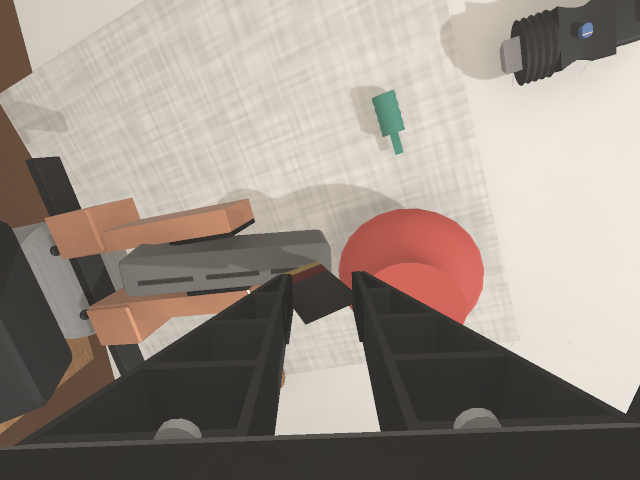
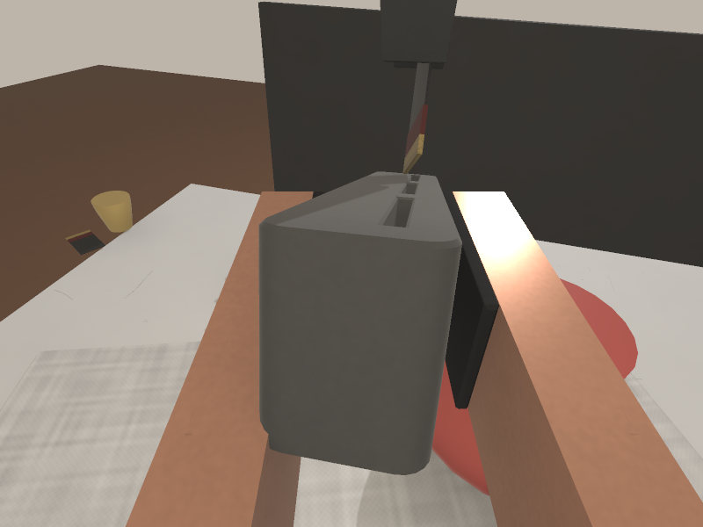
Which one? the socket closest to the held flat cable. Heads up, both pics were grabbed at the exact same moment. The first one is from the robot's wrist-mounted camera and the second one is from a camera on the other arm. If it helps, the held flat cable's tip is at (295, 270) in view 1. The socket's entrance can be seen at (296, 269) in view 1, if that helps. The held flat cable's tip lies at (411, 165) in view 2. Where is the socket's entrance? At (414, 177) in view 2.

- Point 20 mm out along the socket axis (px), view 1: (300, 291)
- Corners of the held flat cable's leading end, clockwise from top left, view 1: (271, 277), (317, 260), (317, 262), (272, 280)
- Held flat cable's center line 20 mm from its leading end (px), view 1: (315, 290)
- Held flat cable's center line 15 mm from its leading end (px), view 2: (419, 99)
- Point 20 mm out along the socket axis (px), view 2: (424, 84)
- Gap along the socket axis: 3 mm
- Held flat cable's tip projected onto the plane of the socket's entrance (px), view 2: (410, 177)
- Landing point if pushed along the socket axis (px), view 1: (294, 267)
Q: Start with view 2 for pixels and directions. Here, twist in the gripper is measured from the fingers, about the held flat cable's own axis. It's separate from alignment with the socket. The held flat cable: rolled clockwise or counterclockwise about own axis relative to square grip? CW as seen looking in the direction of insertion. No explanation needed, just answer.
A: Counterclockwise
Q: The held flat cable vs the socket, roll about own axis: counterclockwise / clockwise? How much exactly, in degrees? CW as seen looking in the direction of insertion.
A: 10° counterclockwise
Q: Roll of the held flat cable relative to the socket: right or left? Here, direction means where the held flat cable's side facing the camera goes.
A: Right
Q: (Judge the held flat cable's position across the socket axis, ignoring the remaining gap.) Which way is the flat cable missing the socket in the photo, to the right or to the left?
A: It's missing it to the left.
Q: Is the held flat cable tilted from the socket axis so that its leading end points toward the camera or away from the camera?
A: Toward
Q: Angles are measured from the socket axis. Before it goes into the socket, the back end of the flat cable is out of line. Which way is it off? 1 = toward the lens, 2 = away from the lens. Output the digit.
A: 2
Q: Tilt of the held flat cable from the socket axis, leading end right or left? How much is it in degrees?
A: 1° left
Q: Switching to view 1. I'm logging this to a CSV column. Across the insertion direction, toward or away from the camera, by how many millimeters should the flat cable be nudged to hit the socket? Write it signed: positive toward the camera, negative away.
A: -1
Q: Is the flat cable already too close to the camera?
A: Yes
